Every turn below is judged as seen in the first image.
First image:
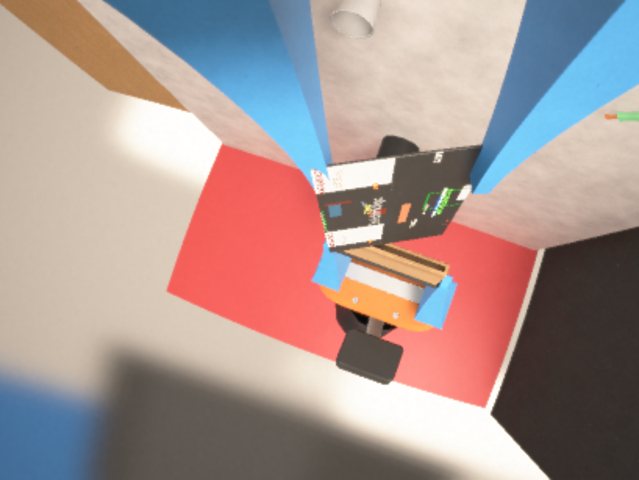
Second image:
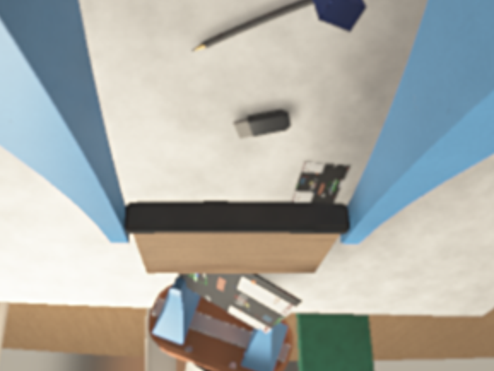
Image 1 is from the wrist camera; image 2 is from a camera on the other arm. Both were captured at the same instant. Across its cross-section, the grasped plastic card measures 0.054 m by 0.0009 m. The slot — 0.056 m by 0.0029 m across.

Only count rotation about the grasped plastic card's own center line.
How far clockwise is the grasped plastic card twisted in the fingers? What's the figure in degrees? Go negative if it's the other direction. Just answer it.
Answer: -10

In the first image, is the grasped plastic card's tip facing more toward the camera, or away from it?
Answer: away
